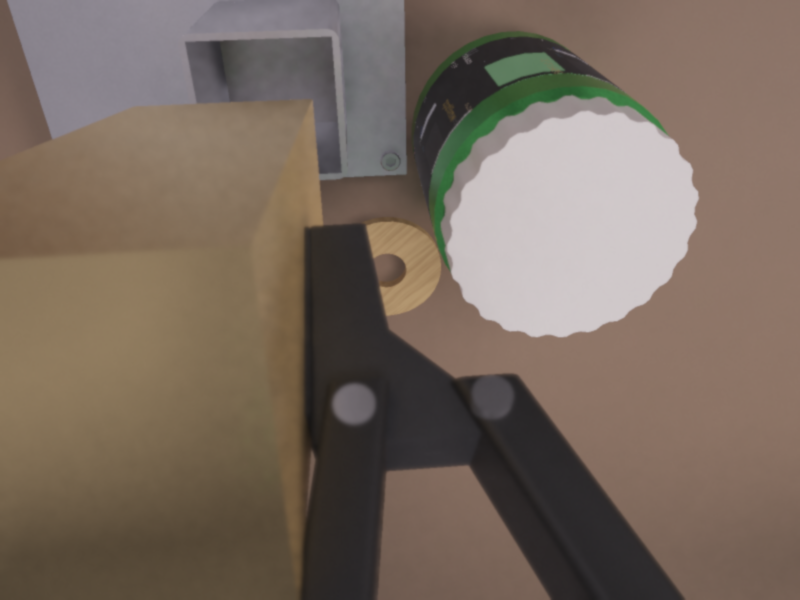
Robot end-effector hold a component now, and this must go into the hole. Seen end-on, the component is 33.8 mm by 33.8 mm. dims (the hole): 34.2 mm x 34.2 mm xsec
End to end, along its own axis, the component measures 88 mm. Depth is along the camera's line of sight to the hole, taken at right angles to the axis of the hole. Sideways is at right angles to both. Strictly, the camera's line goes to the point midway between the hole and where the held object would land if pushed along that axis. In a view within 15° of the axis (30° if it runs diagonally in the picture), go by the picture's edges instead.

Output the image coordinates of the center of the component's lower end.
[235, 189]
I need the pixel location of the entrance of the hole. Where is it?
[268, 111]
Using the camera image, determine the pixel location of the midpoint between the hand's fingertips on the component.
[186, 258]
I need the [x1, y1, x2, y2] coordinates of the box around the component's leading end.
[133, 98, 326, 272]
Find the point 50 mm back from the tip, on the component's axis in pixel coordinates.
[176, 281]
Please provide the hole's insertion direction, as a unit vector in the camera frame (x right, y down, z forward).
[-0.08, -0.55, 0.83]
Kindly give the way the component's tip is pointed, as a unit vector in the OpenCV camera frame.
[-0.08, -0.40, 0.91]
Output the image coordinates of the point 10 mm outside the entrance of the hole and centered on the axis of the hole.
[264, 124]
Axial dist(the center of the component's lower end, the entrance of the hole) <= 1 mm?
no
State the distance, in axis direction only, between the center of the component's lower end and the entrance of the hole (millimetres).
38.5 mm
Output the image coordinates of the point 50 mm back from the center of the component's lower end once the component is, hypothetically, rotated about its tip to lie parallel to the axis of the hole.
[186, 337]
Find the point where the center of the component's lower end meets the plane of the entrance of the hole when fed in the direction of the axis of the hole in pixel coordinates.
[256, 127]
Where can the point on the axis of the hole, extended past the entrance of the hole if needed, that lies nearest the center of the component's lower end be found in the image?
[250, 170]
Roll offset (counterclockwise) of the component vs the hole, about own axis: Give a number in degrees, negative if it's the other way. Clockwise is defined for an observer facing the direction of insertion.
0
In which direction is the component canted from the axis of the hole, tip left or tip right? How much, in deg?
right, 4 degrees
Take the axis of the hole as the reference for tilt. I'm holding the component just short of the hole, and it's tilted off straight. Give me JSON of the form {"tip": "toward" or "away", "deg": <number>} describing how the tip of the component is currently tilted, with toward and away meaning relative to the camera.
{"tip": "away", "deg": 9}
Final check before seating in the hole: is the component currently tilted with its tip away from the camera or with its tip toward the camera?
It is tilted with its tip 9° away from the camera.
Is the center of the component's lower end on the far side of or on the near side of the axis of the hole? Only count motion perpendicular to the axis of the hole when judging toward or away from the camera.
far side
